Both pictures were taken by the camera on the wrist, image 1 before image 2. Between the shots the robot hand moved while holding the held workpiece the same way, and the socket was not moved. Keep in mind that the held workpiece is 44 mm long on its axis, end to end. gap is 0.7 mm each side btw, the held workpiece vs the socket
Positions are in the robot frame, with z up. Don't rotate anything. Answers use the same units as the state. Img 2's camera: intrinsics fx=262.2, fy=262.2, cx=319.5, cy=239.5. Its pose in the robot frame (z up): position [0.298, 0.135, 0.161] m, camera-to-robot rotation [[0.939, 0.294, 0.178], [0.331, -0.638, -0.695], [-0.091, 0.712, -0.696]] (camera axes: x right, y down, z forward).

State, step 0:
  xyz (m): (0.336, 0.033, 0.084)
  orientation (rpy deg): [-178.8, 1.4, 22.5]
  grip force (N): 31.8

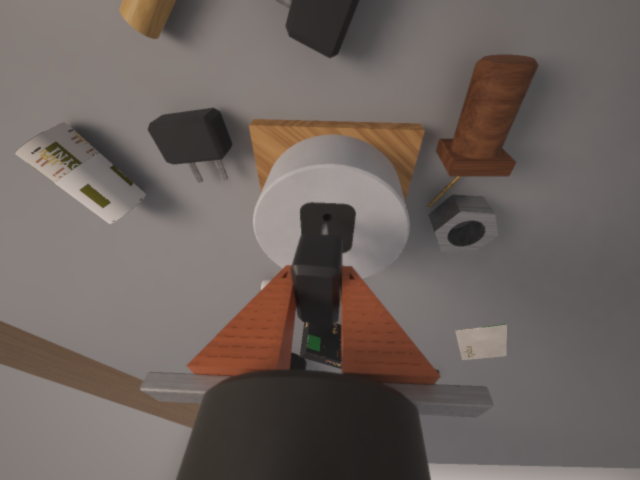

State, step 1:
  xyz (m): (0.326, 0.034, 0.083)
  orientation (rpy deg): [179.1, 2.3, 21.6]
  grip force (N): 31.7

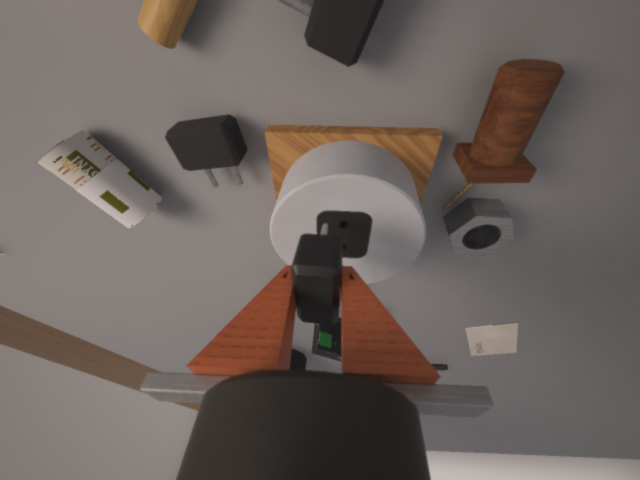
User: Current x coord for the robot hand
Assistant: 0.326
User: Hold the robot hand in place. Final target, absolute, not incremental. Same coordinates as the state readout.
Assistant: (0.326, 0.034, 0.083)
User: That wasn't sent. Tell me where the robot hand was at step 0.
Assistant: (0.336, 0.033, 0.084)
